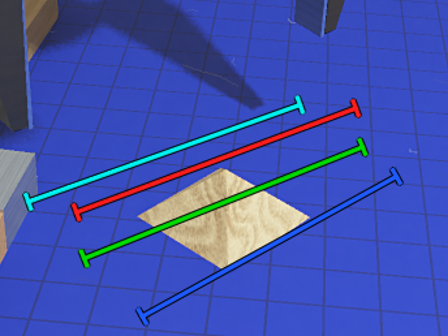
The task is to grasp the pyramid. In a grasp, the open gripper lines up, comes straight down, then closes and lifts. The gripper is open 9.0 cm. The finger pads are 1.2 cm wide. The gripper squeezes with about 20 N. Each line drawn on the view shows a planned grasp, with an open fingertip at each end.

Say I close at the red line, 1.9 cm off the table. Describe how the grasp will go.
The fingers miss it, and close on air.
